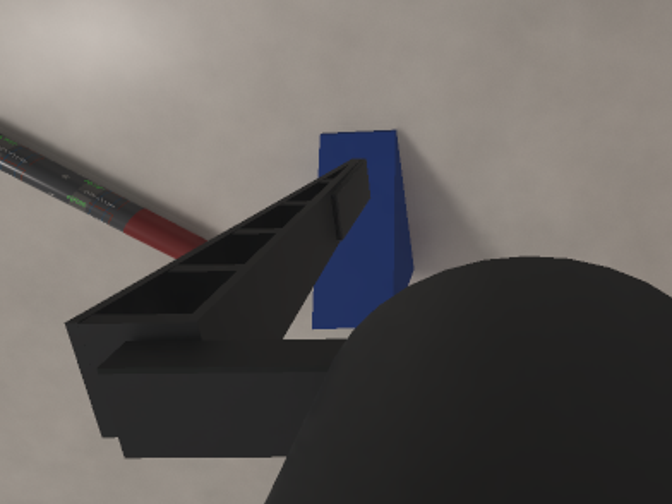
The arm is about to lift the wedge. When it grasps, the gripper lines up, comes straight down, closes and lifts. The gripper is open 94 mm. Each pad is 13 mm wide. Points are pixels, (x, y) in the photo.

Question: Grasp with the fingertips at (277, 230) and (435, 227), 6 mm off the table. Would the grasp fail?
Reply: No.
